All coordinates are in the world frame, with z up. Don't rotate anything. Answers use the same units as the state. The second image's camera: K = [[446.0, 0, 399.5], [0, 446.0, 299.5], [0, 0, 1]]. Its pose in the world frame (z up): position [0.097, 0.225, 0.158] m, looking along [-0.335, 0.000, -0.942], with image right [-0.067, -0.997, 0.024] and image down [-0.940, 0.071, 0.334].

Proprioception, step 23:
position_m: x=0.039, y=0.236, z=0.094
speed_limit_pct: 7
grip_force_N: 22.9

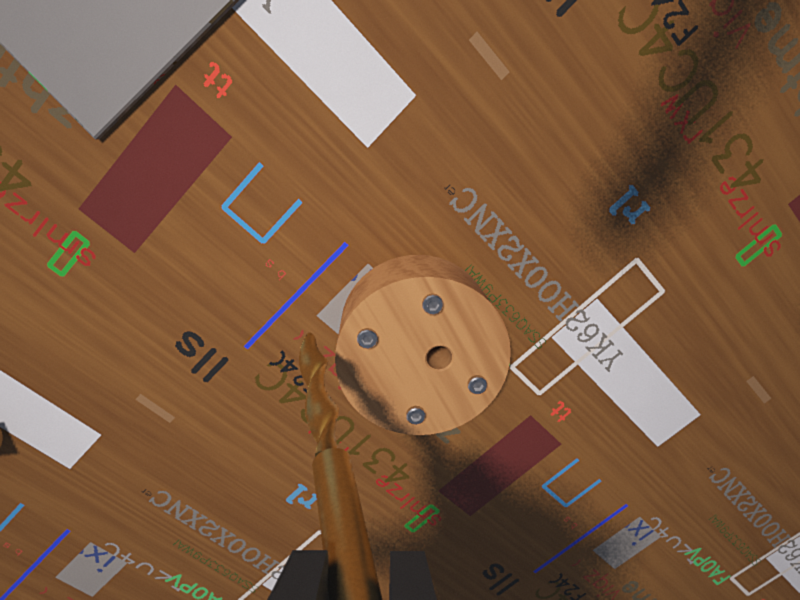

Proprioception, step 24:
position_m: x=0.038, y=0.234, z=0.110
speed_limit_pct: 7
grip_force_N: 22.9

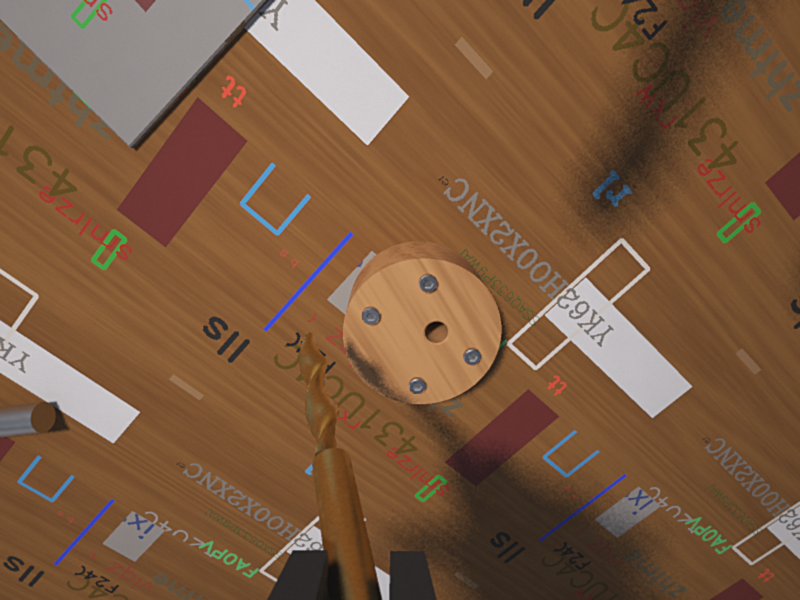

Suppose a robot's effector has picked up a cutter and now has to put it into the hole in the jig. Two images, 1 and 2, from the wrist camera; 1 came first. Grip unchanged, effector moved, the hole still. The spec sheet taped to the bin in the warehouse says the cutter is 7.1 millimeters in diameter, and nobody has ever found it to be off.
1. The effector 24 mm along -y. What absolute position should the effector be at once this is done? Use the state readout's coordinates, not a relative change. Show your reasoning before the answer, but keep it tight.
Now at x=0.038, y=0.234, z=0.110
Move by x=0.000, y=-0.024, z=0.000
x: 0.038 + 0.000 = 0.038
y: 0.234 - 0.024 = 0.210
z: 0.110 + 0.000 = 0.110
Final answer: x=0.038, y=0.210, z=0.110
